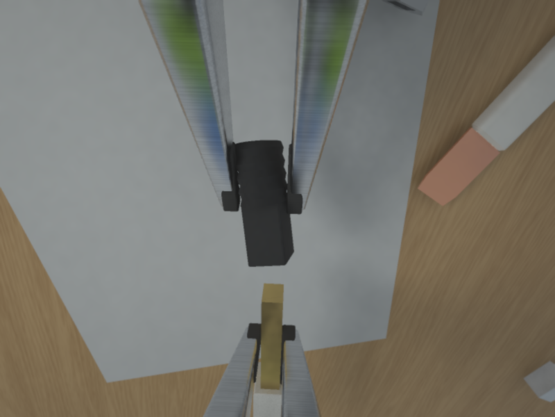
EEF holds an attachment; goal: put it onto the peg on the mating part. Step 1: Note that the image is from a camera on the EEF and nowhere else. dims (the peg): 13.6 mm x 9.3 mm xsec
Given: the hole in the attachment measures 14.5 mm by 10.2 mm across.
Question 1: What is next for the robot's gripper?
Tilt the attachment's tail end 8° right and 16° towards the camera, pivoting on its leading end. Roll it 9° counterclockwise, as seen from its tail end. Move the attachment 1 mm right and 6 mm away from the camera. Then guide it straight on.
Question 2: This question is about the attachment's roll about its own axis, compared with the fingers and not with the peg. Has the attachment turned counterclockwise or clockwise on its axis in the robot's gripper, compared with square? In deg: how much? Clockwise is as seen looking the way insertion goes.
11° clockwise
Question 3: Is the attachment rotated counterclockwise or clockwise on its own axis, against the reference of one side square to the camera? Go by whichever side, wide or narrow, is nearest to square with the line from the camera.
clockwise
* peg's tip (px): (273,292)
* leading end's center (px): (272,259)
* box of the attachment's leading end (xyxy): [247, 251, 294, 267]
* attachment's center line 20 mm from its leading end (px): (266,210)
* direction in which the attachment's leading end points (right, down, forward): [0.11, 0.99, 0.12]
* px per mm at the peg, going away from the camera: 1.4
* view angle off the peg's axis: 53°
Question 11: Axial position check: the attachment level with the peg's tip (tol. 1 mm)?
no
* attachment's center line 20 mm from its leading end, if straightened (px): (273,214)
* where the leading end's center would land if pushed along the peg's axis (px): (271,301)
